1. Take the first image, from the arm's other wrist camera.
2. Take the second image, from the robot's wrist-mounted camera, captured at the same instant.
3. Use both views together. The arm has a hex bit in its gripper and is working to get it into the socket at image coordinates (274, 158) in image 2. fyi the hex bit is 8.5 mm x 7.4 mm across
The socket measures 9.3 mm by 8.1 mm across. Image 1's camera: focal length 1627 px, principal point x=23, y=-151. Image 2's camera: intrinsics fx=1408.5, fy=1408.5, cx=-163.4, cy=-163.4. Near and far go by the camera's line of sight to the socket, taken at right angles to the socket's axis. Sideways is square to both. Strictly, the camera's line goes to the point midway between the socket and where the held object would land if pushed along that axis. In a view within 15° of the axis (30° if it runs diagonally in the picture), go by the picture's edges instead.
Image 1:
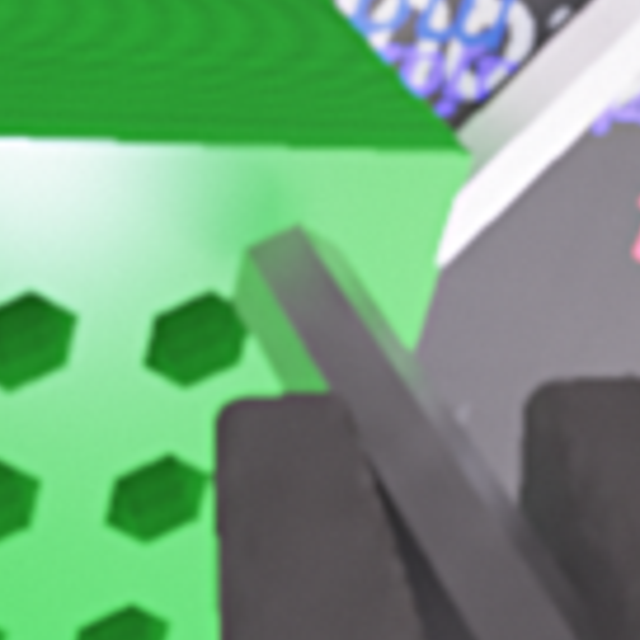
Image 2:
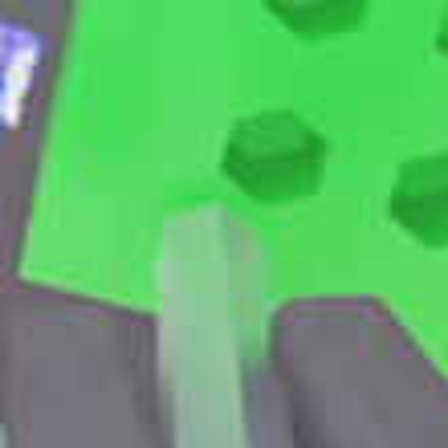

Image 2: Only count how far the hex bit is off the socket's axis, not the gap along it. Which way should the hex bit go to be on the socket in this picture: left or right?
right

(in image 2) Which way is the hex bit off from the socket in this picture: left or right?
left

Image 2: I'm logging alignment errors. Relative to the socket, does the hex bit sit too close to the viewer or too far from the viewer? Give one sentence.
It sits too far from the viewer.

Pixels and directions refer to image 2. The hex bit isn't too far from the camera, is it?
Yes, it is.

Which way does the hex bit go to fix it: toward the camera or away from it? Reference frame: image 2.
Toward the camera, 6.3 mm.
